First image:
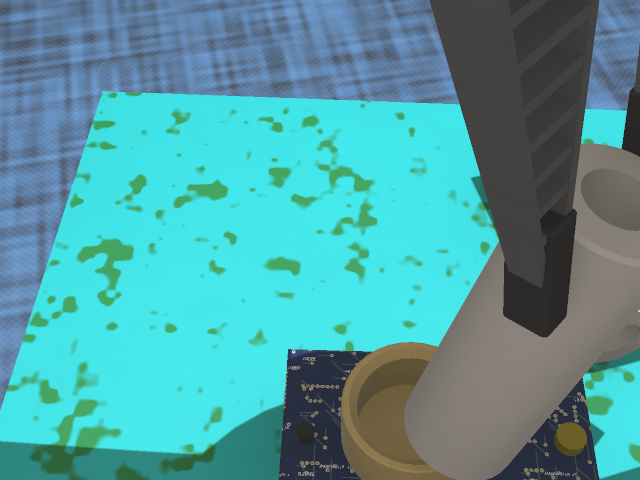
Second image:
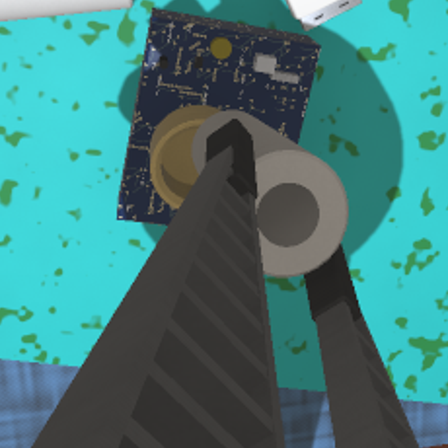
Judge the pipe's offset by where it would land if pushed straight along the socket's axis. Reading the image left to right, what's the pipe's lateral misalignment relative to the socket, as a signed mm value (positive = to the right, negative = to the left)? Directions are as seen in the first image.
+11.5 mm
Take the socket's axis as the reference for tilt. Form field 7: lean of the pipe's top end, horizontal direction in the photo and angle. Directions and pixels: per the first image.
Right, 12.0°
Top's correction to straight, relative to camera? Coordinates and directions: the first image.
4.4° toward the camera.
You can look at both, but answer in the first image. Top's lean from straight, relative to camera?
4.4° away from the camera.
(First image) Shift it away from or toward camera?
Away
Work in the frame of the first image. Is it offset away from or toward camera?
Toward
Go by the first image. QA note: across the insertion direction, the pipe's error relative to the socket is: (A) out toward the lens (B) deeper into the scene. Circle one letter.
A
